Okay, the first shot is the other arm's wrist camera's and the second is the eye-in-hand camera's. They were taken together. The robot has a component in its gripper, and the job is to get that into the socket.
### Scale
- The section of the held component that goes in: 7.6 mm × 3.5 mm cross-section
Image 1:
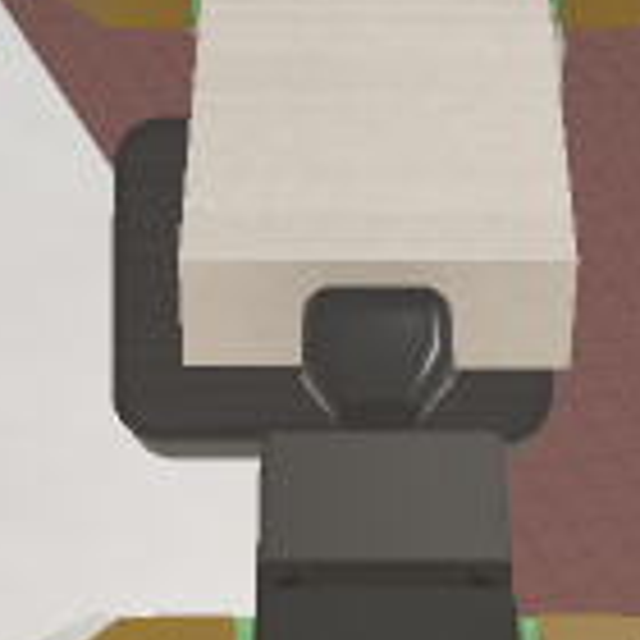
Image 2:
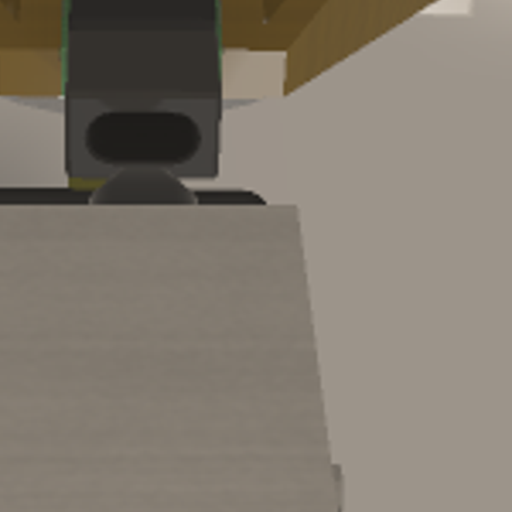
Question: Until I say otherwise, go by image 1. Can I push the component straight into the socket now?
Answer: Yes. It's lined up and straight, so guide it straight in.
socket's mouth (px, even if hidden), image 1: x=380, y=487
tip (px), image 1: x=378, y=415
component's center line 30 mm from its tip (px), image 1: x=375, y=94
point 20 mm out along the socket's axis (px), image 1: x=375, y=248
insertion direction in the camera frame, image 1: [0.00, 0.70, -0.71]
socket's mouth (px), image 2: x=142, y=138
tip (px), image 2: x=142, y=179
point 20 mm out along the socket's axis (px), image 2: x=144, y=298
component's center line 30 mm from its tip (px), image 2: x=149, y=451
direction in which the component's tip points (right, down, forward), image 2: [0.01, -0.69, 0.73]
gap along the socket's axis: 5.4 mm
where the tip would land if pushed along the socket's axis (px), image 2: x=142, y=139
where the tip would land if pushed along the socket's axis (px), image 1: x=379, y=486
